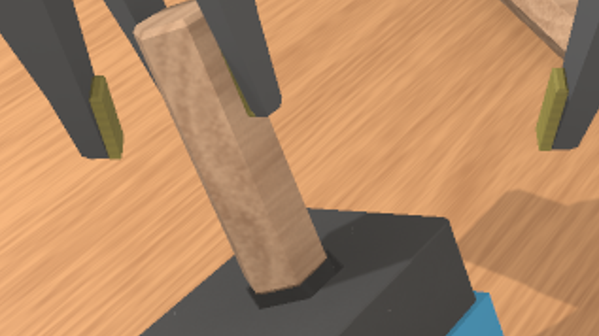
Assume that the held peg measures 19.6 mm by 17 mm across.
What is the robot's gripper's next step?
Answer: It's lined up and straight, so push it straight in.
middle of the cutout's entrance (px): (293, 277)
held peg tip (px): (287, 271)
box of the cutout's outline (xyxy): [248, 250, 340, 307]
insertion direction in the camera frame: [0.33, 0.84, 0.42]
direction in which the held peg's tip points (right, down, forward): [0.33, 0.84, 0.42]
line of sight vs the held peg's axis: 63 degrees
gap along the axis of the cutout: 1.7 mm
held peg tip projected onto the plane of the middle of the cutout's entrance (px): (289, 278)
